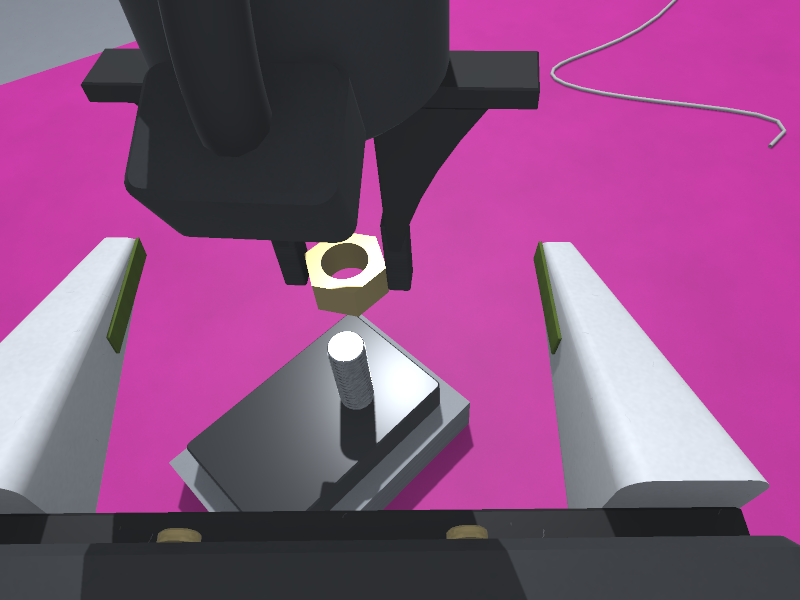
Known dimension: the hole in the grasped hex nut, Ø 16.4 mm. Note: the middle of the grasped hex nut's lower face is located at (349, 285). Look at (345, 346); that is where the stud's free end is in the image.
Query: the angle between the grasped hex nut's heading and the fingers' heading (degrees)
1°
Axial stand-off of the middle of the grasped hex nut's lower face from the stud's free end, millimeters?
38.7 mm
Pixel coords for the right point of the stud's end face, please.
(362, 342)
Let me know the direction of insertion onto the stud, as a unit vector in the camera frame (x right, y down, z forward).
[0.06, 0.60, 0.79]
